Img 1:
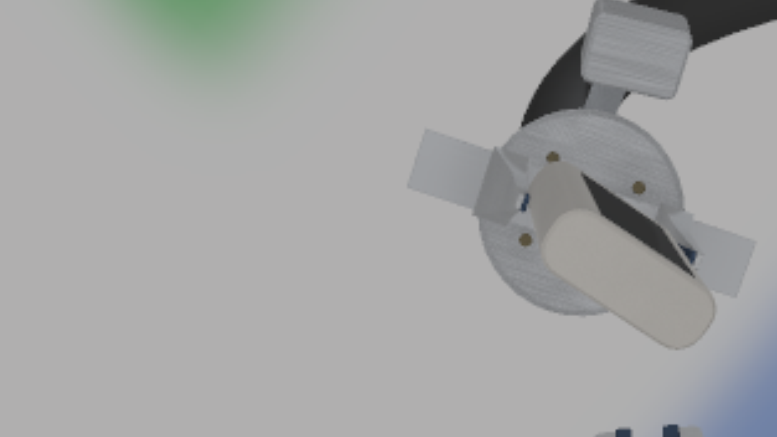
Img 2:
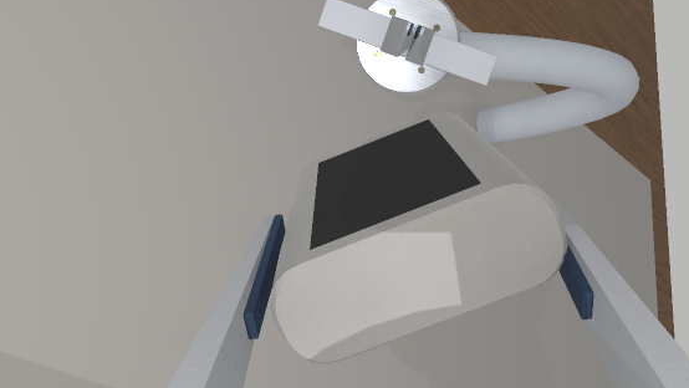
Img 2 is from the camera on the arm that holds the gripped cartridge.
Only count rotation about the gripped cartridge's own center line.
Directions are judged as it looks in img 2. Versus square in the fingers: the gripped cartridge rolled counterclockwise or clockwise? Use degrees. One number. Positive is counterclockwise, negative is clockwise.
+16
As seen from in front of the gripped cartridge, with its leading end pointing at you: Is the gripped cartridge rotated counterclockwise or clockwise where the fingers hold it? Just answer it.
Clockwise
